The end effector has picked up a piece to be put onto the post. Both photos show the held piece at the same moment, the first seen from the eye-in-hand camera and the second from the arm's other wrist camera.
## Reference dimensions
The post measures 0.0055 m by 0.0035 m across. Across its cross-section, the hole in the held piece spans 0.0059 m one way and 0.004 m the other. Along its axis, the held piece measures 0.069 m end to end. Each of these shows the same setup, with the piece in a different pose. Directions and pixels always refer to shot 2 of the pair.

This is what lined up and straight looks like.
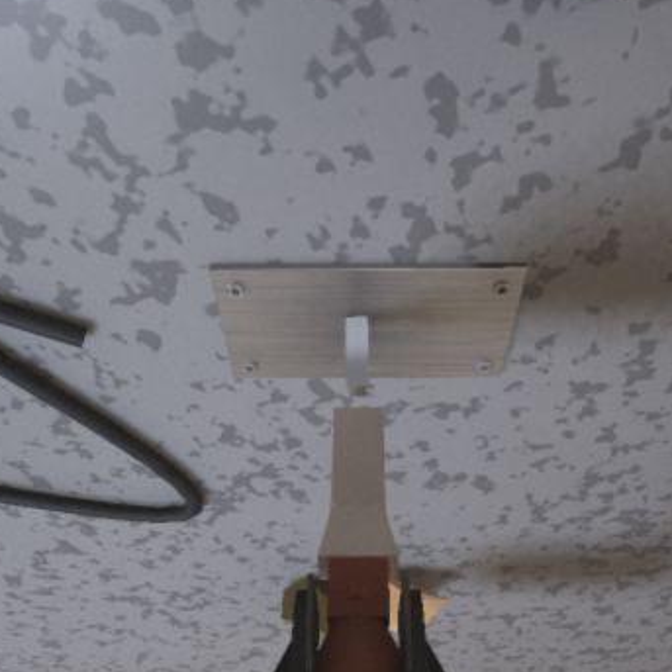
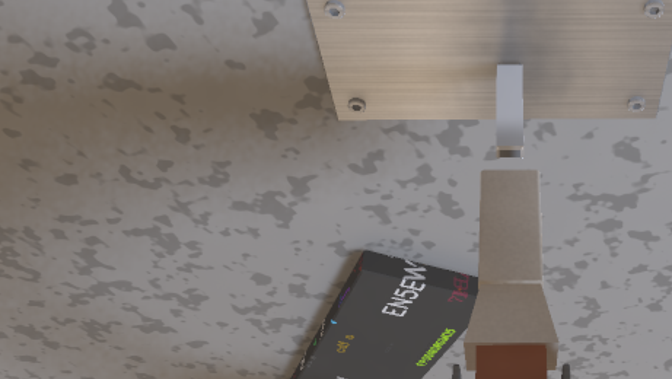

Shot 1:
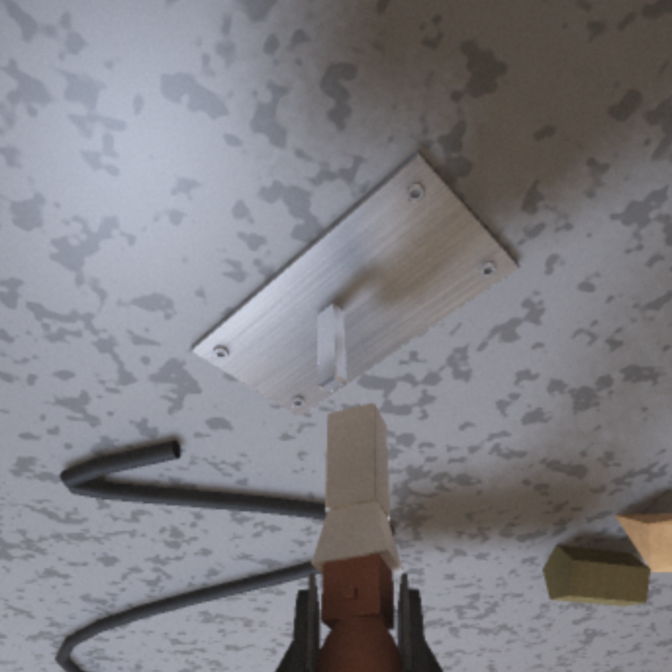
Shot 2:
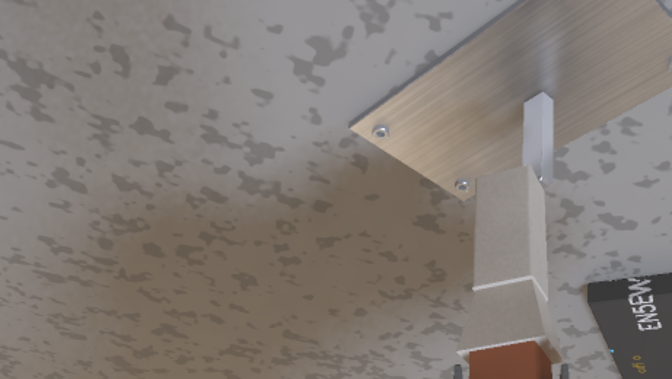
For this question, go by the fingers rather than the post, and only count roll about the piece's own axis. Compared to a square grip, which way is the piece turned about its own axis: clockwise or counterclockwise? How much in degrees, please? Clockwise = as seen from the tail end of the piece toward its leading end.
Counterclockwise, 20°
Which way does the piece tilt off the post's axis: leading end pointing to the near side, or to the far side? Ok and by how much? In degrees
Far side, 1°
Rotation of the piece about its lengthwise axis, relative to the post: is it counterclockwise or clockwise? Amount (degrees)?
Clockwise, 22°
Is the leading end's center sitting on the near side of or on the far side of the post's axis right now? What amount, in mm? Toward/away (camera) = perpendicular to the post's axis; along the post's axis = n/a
Near side, 6.6 mm
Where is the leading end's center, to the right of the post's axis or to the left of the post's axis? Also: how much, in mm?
Left, 5.3 mm

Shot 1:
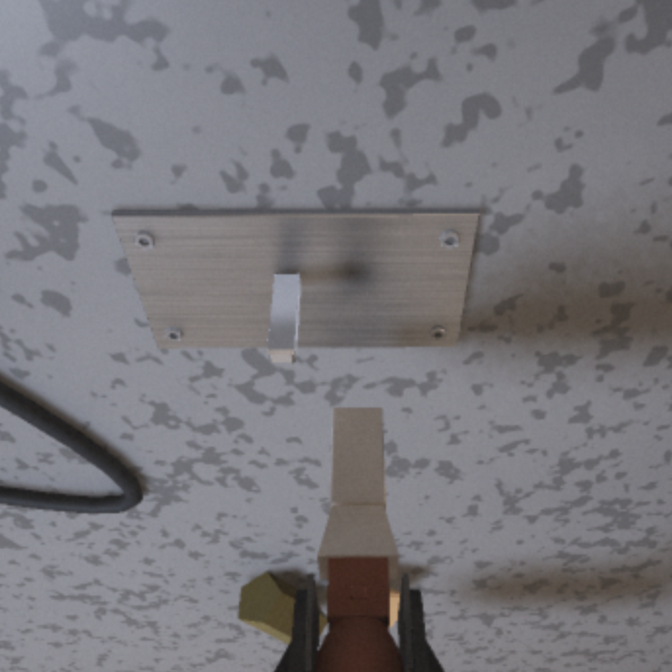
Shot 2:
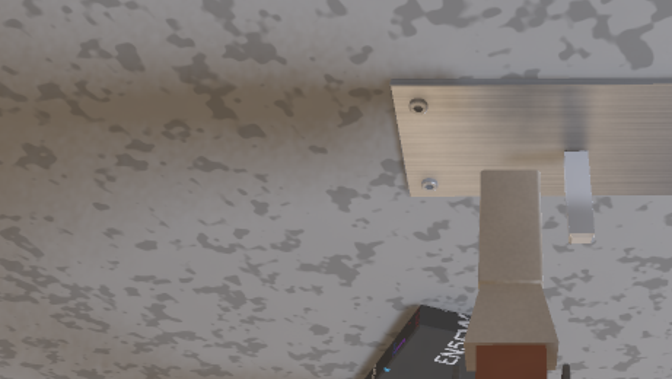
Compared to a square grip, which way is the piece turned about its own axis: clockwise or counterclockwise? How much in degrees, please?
0°
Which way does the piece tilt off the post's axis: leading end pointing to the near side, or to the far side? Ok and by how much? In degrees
0°
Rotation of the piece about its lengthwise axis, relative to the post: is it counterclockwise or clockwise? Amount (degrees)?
0°
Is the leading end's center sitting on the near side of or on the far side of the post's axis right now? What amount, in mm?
Near side, 20.5 mm
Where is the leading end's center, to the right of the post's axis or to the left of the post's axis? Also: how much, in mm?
Left, 14.0 mm

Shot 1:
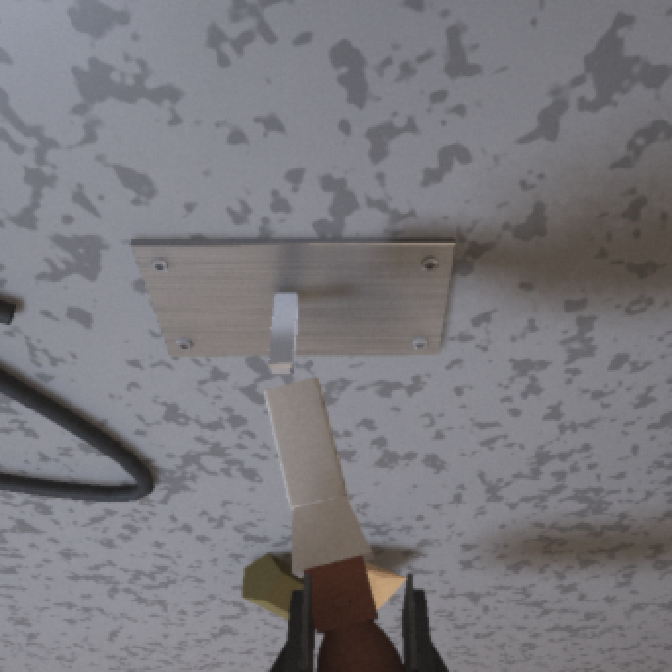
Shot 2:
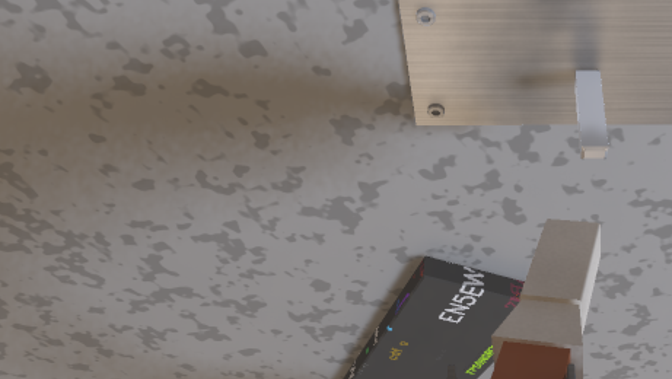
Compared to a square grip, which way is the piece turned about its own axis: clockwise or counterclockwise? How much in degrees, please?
Counterclockwise, 3°
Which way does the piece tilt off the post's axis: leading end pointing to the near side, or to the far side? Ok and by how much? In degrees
Far side, 19°
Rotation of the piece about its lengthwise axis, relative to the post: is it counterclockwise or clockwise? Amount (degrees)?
Counterclockwise, 5°
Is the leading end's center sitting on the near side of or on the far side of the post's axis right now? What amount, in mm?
Far side, 9.4 mm
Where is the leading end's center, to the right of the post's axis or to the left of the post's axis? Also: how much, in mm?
Left, 5.7 mm

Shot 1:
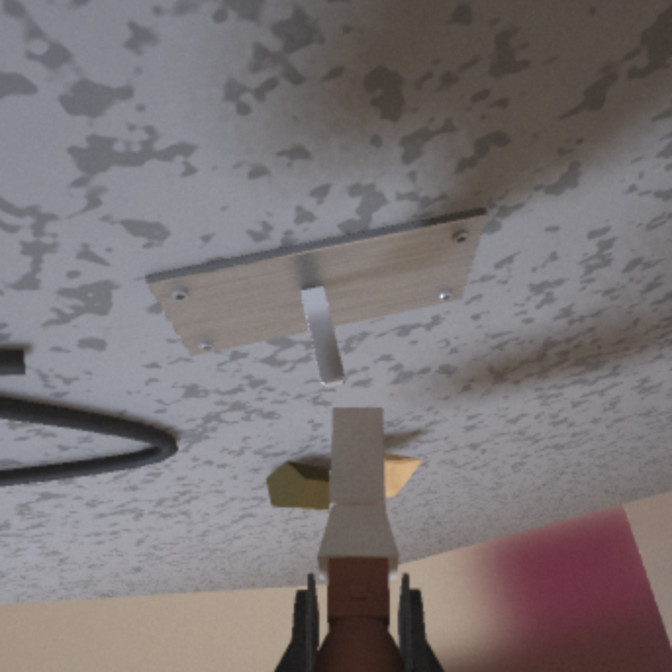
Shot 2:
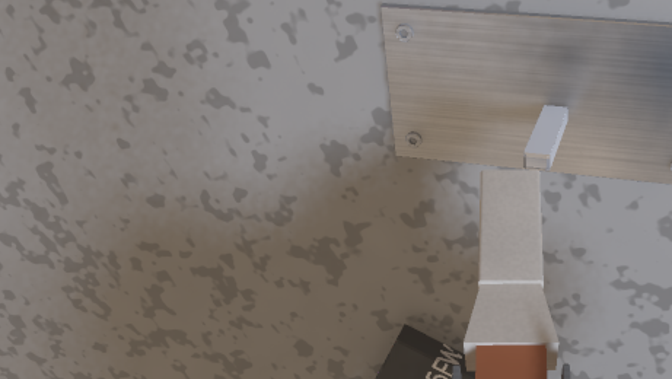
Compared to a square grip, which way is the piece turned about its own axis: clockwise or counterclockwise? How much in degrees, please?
0°
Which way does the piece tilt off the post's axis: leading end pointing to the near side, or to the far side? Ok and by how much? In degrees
Near side, 16°
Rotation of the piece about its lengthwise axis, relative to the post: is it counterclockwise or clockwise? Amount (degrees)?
Clockwise, 2°
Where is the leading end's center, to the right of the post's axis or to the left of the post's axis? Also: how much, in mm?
Left, 3.1 mm

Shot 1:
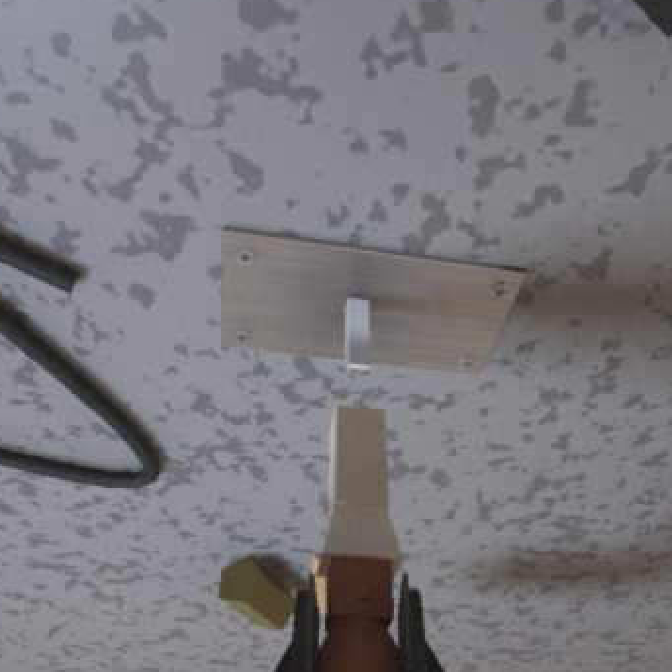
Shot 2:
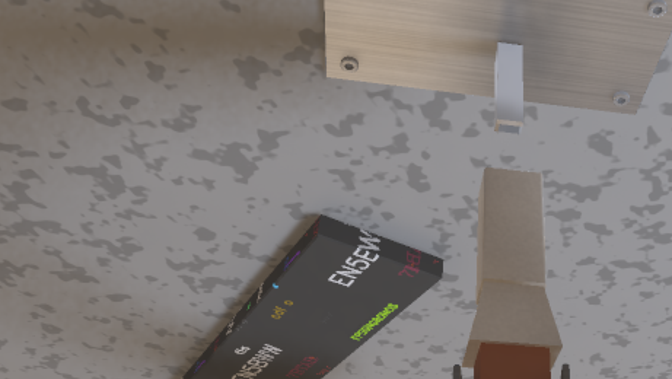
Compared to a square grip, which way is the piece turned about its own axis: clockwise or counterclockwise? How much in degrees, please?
Clockwise, 10°
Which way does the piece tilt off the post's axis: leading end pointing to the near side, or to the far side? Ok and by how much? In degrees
0°
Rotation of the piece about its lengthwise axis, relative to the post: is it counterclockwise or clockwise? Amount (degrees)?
0°
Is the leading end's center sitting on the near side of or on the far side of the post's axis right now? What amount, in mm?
0.0 mm
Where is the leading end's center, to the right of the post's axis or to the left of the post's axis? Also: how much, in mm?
Right, 0.2 mm
